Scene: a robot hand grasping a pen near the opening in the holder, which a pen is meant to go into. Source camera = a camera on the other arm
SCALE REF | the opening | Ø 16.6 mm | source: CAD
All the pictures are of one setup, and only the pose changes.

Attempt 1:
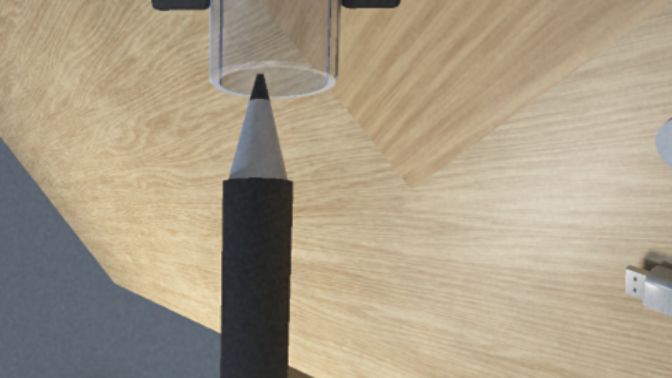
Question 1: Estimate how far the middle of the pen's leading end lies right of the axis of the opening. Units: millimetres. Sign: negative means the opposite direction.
-1.9

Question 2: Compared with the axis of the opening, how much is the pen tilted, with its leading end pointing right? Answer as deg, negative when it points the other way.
0

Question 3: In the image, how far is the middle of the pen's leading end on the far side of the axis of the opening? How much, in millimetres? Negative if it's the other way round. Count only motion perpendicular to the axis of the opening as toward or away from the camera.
-8.5
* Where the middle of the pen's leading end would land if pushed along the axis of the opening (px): (260, 66)
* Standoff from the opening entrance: 1.0 mm

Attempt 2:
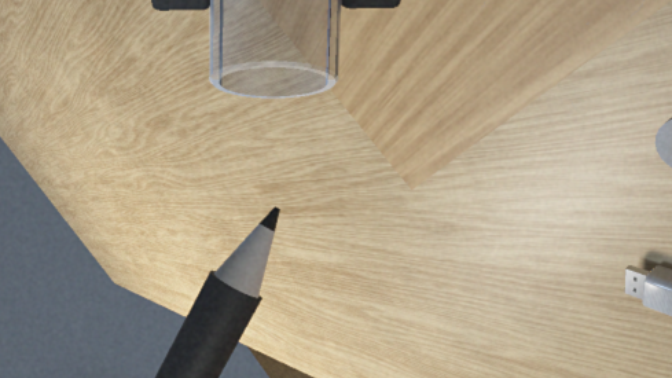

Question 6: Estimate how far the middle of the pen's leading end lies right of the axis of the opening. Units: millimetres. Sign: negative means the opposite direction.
1.2

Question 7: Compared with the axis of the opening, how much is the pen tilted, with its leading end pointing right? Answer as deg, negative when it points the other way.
27

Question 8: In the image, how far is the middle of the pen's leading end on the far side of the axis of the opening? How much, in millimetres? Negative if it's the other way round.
6.4
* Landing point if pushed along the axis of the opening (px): (280, 93)
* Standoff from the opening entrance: 18.1 mm

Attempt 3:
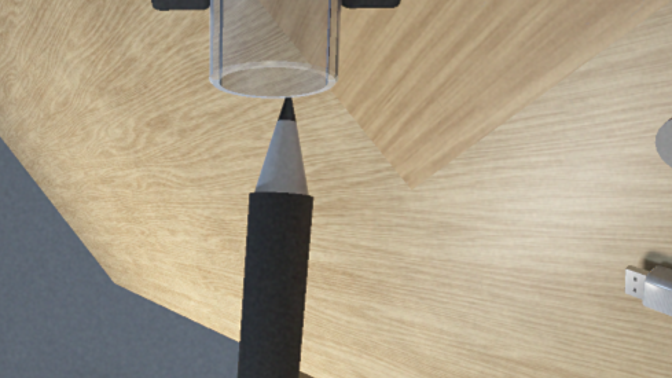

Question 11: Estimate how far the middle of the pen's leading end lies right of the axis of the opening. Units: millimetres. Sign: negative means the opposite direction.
2.4

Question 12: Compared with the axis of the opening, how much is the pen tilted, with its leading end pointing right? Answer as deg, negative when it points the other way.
3

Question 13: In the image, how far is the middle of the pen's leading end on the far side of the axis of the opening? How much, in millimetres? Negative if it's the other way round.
0.4
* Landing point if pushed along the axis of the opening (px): (288, 83)
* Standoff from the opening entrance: 2.0 mm

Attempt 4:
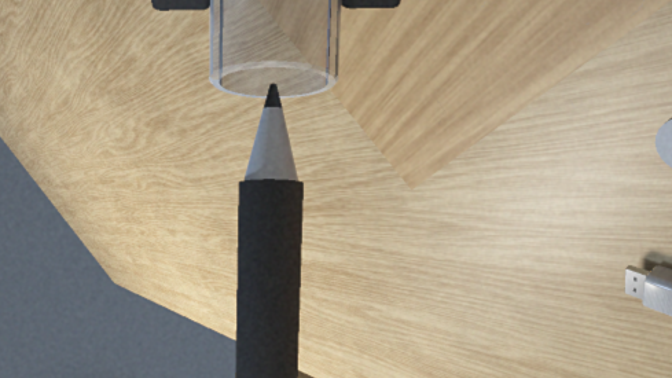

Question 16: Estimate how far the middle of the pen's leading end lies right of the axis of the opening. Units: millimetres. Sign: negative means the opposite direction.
0.0

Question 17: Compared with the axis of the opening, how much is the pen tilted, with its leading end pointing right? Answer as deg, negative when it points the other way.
0

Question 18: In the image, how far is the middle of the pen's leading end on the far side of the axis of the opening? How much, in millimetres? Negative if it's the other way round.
0.0
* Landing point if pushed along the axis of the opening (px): (273, 83)
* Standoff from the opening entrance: 0.1 mm

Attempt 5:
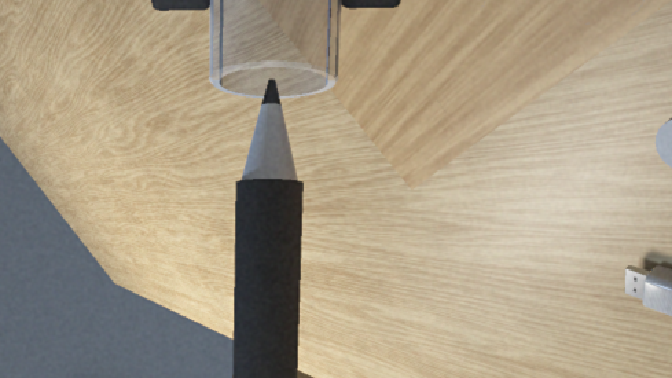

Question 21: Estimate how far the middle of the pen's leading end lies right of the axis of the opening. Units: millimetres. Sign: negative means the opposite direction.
-0.2

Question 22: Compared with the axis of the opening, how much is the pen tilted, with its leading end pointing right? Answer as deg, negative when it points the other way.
0

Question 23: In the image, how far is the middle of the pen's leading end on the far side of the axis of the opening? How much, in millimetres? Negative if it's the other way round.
-4.0
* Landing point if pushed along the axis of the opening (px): (272, 75)
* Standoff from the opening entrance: 0.6 mm

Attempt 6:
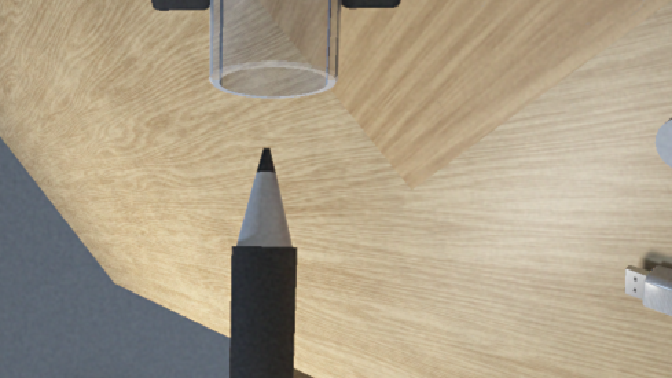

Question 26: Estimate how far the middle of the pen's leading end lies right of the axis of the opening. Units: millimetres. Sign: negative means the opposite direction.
-0.8

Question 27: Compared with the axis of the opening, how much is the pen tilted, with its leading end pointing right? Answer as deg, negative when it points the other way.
0

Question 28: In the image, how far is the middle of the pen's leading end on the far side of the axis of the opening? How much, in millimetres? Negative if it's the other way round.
-3.1
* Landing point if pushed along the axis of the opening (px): (268, 77)
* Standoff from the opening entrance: 10.1 mm

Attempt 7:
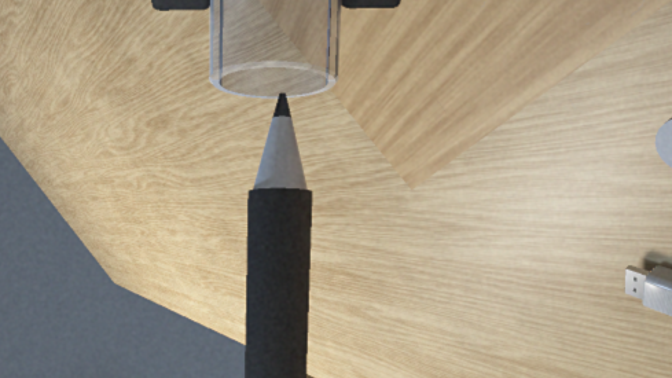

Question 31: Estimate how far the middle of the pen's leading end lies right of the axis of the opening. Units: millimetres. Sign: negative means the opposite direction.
1.4

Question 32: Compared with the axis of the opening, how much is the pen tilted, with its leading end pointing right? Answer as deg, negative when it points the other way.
0

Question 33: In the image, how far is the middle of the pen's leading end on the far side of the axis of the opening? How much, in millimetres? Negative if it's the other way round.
0.8
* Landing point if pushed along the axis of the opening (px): (282, 84)
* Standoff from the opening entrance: 1.3 mm
